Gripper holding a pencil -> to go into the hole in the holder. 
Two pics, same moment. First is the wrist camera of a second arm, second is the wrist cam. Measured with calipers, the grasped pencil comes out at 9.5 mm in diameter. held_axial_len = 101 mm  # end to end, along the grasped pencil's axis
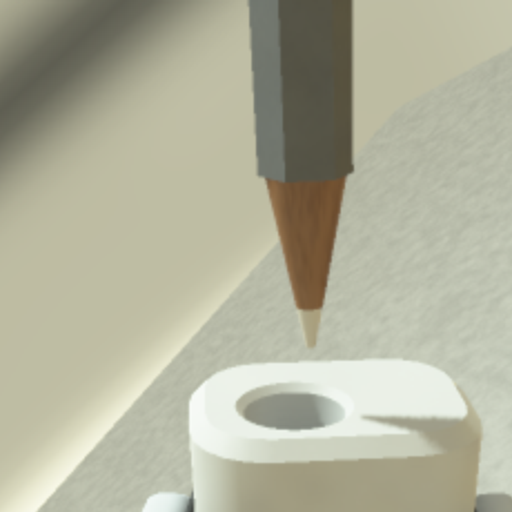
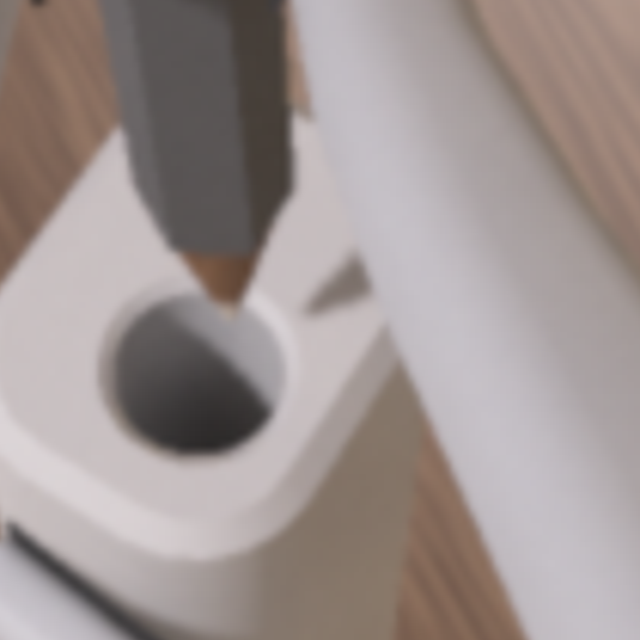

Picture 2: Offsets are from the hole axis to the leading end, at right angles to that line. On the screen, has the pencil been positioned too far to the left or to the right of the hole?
It has been positioned too far to the right.
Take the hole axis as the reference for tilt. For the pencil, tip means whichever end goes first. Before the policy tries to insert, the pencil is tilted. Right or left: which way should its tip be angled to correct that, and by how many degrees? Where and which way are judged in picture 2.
Left, 3 degrees
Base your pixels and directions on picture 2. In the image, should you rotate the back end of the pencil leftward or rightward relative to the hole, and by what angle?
Rightward, 3°
